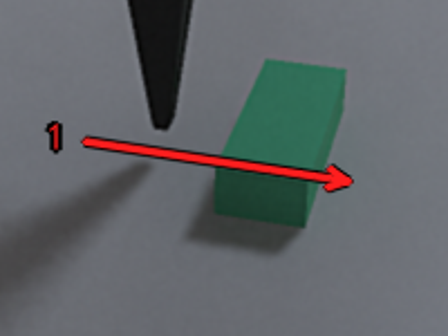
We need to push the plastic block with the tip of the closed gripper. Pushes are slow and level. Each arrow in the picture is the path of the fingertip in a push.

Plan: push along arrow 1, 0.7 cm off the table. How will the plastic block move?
It slides, and turns counterclockwise by about 50° (seen from above).

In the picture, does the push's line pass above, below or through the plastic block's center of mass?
Below it

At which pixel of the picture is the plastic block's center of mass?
[284, 137]

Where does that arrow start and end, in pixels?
From [86, 141] to [347, 181]
